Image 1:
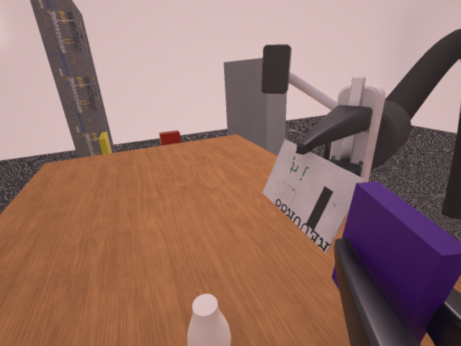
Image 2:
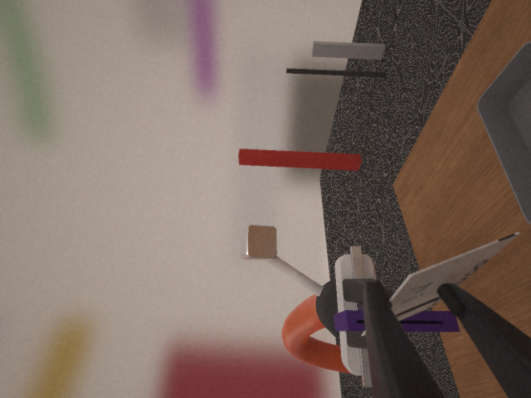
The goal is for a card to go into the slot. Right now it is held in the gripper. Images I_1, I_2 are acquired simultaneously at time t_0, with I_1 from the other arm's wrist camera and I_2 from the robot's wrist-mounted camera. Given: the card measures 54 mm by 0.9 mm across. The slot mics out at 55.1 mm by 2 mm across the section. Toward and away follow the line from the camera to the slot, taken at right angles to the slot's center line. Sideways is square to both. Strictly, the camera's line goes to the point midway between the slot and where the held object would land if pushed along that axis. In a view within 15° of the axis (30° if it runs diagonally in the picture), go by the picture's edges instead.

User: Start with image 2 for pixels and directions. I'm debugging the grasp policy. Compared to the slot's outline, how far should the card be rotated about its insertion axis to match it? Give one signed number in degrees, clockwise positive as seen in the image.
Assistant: 21.2°
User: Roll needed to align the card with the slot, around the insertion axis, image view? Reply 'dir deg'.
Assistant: cw 21.2
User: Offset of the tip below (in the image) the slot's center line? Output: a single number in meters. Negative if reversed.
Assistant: -0.001
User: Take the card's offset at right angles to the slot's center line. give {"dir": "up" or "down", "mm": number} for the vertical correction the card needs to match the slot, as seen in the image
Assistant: {"dir": "down", "mm": 1}
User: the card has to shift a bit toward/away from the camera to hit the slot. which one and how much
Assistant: away, 3 mm
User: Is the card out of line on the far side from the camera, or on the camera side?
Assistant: On the camera side, 3 mm.
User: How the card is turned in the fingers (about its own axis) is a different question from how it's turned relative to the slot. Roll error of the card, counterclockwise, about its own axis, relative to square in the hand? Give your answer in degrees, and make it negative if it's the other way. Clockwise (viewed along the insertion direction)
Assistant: 20.4
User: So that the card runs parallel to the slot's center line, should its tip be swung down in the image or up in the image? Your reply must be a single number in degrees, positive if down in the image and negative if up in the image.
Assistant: -14.4
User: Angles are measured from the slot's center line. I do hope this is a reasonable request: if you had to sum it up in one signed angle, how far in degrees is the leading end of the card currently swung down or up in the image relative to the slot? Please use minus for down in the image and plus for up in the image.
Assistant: -14.4°
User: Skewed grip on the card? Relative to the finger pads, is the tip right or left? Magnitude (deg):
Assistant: right, 3.7°
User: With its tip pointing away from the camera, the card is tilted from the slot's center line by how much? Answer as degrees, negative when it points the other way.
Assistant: -3.0
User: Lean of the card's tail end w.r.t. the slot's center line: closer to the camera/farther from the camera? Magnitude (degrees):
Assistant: farther, 3.0°
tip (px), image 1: (344, 218)
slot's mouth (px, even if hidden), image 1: (353, 231)
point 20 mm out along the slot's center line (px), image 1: (336, 212)
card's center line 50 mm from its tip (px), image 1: (297, 183)
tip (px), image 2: (399, 319)
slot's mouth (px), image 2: (399, 322)
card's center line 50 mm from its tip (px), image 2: (431, 288)
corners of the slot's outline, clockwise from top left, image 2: (357, 320), (442, 320), (443, 324), (358, 323)
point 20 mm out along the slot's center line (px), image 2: (411, 320)
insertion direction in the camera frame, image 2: [0.07, 0.42, 0.90]
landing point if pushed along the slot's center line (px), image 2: (394, 320)
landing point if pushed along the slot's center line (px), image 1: (352, 227)
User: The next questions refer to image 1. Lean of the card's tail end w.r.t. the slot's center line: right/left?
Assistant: left
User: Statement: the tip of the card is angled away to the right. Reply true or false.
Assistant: true
